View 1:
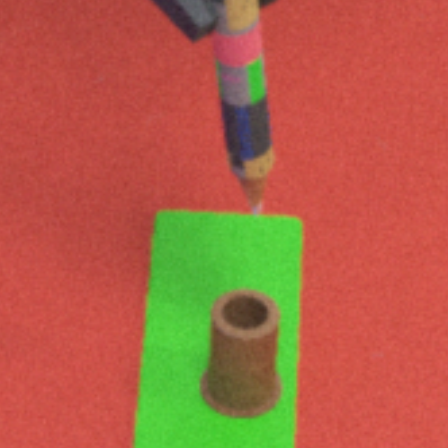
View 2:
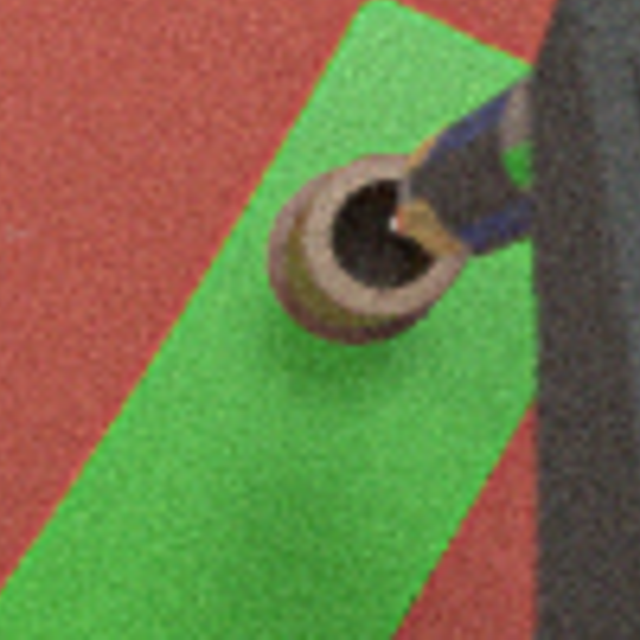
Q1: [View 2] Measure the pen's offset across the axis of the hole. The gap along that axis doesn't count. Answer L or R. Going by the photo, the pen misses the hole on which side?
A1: L
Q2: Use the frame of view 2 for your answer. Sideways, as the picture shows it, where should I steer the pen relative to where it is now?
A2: Further right
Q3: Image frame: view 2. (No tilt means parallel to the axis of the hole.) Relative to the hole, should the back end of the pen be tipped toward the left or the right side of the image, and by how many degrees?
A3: Toward the left side, 9 degrees
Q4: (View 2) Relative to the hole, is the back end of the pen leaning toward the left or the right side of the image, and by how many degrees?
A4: Toward the right side, 9 degrees
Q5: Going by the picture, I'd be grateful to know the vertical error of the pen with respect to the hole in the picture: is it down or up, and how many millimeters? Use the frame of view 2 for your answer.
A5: Down, 2 mm
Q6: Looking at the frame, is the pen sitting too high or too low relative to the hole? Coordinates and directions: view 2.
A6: Too low
